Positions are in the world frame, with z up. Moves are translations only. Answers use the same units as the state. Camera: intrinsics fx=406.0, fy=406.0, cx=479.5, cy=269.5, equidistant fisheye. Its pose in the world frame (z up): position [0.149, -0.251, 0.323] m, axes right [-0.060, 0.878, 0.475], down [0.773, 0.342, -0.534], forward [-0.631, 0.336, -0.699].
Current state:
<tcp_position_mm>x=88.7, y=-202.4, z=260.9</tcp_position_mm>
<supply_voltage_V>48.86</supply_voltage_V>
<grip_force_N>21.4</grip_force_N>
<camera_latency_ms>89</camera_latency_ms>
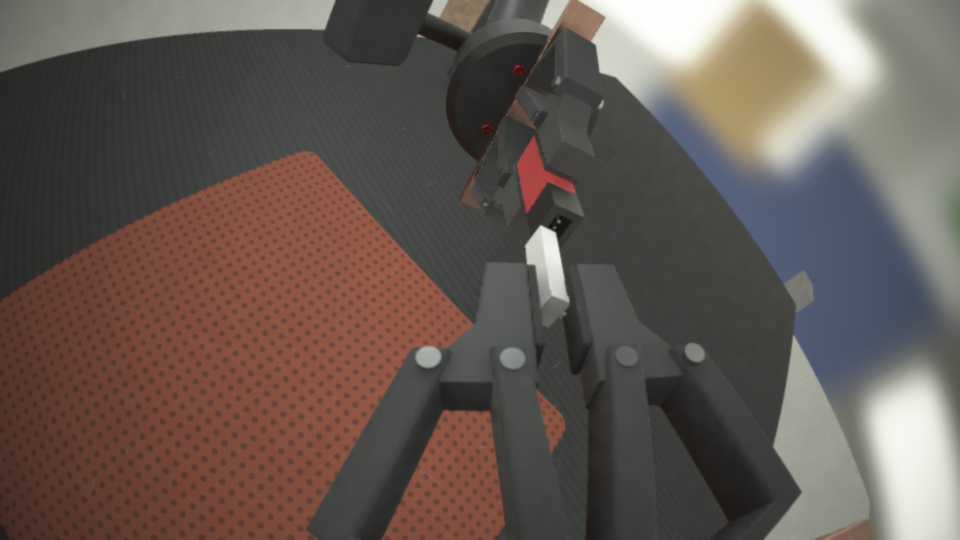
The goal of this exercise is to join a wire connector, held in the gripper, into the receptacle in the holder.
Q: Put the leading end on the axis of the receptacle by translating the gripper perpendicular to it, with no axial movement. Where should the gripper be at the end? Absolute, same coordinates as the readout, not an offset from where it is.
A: x=88.1, y=-198.2, z=264.5
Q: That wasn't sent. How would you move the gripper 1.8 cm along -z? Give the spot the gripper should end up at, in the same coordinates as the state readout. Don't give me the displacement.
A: x=88.7, y=-202.4, z=242.9
